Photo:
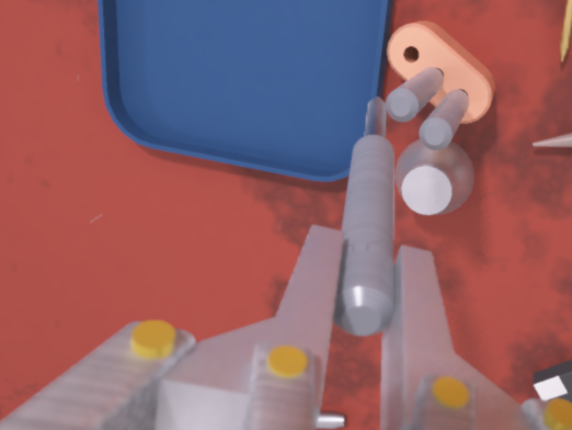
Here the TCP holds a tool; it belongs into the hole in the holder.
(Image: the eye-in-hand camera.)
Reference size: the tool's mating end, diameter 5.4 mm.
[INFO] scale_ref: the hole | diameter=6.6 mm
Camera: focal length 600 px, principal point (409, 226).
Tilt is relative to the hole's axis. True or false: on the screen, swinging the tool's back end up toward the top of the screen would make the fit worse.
False
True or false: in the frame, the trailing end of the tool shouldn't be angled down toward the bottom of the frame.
True
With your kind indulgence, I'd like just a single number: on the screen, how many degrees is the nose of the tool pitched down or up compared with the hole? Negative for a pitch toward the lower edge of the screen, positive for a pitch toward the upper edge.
+11°
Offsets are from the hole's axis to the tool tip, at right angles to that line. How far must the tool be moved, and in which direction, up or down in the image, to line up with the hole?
5.7 mm up
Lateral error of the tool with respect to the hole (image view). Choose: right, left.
Right
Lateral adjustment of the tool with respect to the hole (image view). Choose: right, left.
Left
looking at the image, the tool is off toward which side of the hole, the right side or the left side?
the right side
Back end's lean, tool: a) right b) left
a
